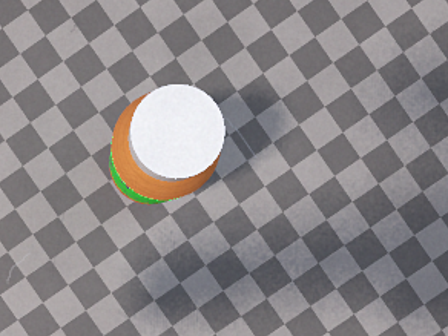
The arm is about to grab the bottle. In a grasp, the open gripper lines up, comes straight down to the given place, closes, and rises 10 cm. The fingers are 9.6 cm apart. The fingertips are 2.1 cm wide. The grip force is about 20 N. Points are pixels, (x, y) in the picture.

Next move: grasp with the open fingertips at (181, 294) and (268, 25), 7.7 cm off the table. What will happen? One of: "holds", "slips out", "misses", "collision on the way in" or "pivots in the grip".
slips out
